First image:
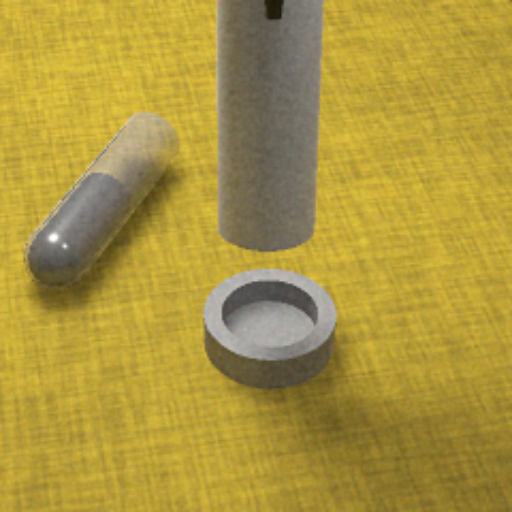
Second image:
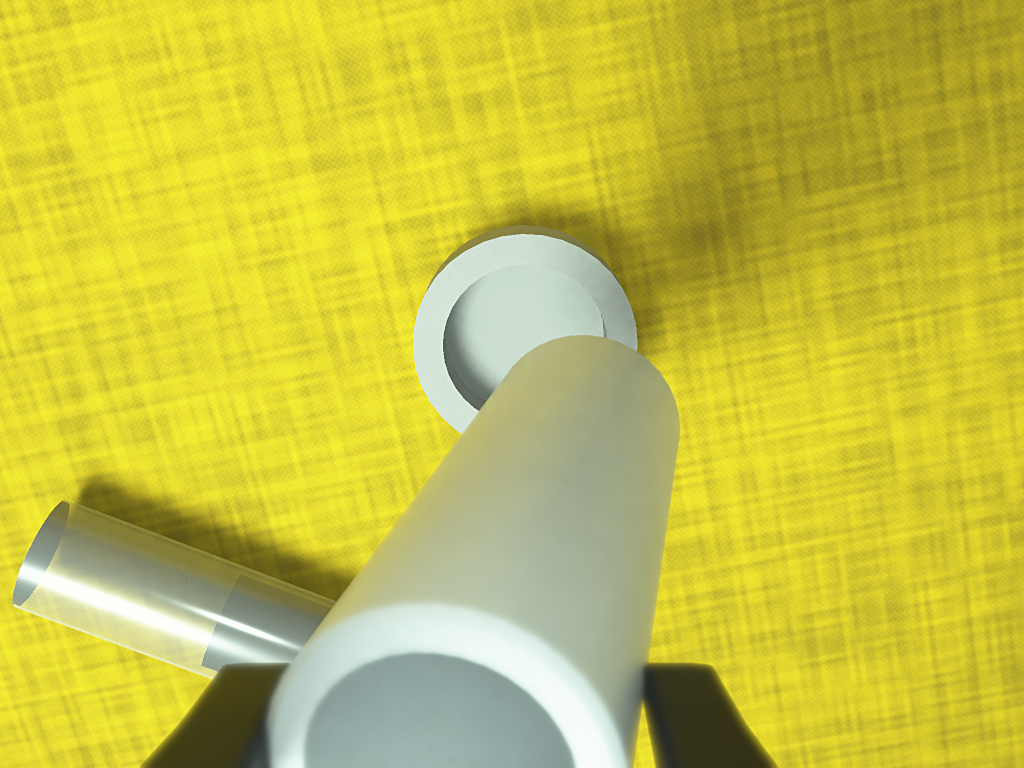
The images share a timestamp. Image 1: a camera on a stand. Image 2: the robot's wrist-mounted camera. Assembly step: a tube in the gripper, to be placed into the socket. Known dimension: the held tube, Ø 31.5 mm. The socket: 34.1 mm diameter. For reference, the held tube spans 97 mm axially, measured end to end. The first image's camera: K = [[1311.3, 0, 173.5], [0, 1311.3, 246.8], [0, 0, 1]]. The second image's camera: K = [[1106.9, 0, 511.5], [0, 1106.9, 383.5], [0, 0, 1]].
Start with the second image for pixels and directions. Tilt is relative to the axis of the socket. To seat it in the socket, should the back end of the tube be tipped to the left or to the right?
right
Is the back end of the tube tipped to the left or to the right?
left
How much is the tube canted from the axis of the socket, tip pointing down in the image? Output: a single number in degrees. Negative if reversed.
0
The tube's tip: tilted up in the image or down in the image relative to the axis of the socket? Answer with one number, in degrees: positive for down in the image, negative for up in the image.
0
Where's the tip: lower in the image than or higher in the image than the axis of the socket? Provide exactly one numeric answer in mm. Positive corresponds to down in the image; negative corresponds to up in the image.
+2.5
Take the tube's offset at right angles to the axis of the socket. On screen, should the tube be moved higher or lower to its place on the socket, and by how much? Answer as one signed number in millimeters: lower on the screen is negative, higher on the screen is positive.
+2.5 mm
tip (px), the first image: (266, 227)
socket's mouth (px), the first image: (269, 312)
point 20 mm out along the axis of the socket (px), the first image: (271, 270)
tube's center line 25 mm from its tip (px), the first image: (267, 157)
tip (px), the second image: (584, 426)
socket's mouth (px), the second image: (525, 346)
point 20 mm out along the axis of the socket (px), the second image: (526, 371)
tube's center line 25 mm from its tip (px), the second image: (563, 479)
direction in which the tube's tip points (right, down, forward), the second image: [0.19, -0.27, 0.95]
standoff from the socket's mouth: 47.2 mm
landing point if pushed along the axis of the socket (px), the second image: (570, 357)
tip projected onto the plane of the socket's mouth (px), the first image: (263, 331)
